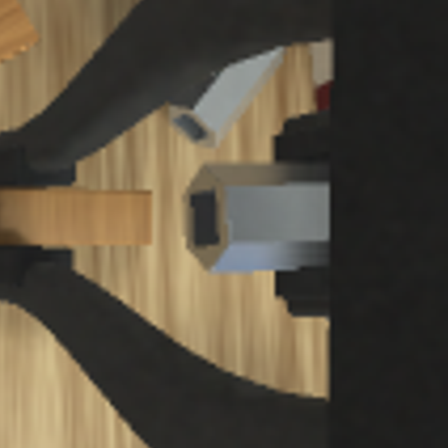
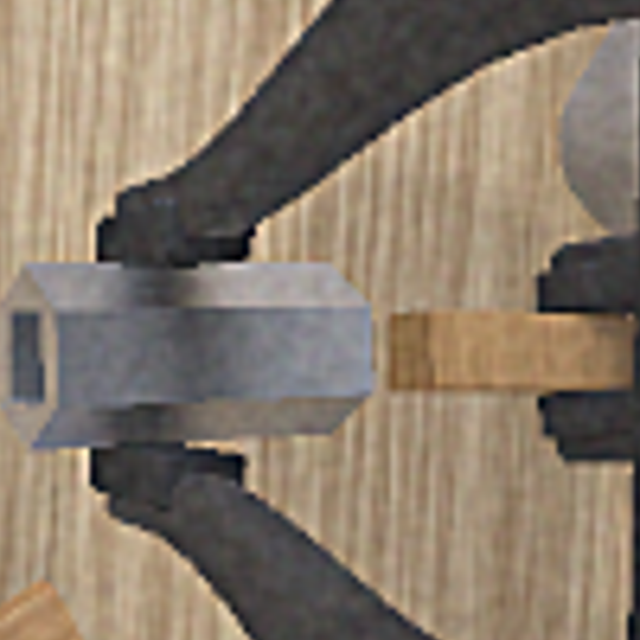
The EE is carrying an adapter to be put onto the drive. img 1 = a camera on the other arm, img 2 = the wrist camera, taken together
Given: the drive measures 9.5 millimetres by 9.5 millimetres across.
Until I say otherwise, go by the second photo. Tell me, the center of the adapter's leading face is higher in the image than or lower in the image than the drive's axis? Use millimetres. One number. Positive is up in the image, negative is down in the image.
0.1
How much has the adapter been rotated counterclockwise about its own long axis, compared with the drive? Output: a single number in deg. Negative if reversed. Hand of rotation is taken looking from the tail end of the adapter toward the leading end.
-4
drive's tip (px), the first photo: [141, 217]
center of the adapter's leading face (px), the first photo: [204, 218]
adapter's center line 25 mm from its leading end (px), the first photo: [326, 214]
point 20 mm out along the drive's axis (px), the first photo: [242, 218]
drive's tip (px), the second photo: [409, 351]
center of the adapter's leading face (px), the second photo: [333, 349]
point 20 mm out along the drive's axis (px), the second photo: [264, 349]
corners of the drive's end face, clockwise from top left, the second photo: [386, 315], [432, 308], [434, 389], [388, 393]
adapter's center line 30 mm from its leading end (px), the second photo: [95, 355]
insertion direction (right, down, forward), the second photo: [0.89, 0.02, 0.46]
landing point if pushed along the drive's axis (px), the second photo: [416, 350]
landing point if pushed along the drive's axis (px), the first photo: [144, 217]
